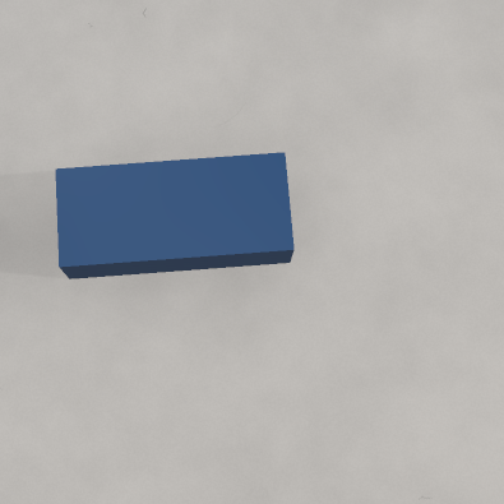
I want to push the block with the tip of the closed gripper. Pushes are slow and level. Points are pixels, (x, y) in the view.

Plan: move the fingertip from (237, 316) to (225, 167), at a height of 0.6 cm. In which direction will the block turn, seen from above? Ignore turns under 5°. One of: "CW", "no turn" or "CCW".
CCW
